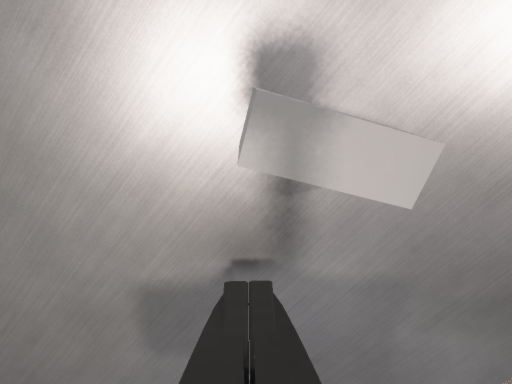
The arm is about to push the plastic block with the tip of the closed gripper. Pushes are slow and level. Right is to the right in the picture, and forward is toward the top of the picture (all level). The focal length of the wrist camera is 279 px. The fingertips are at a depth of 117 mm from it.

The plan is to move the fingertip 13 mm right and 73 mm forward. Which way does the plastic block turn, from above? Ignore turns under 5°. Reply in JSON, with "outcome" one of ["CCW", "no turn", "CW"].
{"outcome": "CW"}

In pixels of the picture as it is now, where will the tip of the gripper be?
[285, 112]

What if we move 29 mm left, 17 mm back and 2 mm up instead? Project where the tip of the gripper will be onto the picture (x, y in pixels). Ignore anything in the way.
[181, 330]

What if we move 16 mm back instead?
[248, 321]
